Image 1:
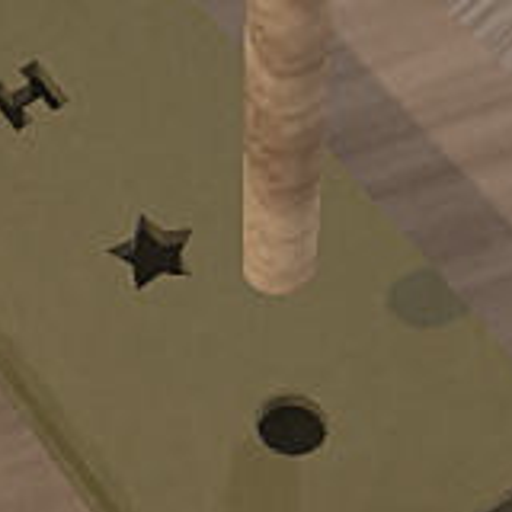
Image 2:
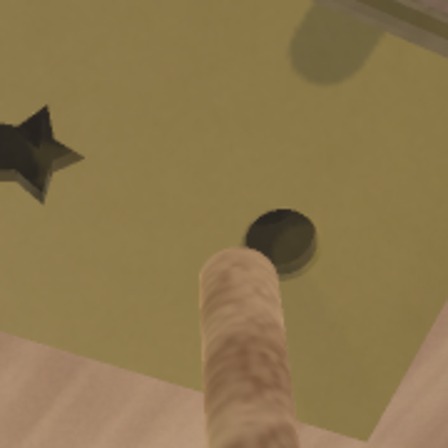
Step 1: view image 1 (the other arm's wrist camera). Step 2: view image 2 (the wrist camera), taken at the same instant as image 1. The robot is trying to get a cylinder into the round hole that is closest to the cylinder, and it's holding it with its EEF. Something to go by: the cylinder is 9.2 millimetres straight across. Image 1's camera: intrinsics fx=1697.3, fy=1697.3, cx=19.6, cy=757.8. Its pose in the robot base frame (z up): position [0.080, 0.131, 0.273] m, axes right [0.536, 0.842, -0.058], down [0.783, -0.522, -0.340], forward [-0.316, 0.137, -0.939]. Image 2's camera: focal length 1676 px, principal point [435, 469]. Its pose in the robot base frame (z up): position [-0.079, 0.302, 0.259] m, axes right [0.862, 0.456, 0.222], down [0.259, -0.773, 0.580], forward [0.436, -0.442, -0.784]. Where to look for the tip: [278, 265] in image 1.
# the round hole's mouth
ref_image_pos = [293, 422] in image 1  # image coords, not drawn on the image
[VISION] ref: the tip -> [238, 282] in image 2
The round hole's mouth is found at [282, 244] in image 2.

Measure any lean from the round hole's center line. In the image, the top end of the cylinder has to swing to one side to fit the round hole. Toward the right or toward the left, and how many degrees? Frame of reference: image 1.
Toward the right, 3.8°
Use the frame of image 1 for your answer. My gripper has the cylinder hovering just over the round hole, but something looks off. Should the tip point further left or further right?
Further left.
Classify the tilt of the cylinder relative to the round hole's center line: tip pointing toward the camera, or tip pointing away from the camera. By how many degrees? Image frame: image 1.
toward, 3.9 deg
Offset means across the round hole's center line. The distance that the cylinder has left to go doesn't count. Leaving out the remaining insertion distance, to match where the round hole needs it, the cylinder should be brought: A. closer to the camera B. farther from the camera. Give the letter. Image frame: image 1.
A
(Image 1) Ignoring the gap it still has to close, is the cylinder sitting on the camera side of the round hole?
No
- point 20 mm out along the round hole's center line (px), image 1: [308, 339]
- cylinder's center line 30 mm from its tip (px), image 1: [286, 84]
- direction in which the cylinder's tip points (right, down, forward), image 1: [0.11, 0.41, 0.90]
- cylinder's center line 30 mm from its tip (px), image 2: [250, 419]
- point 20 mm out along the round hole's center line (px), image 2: [307, 323]
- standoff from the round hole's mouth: 21.4 mm
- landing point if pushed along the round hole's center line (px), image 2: [216, 199]
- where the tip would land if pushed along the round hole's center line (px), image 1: [265, 358]
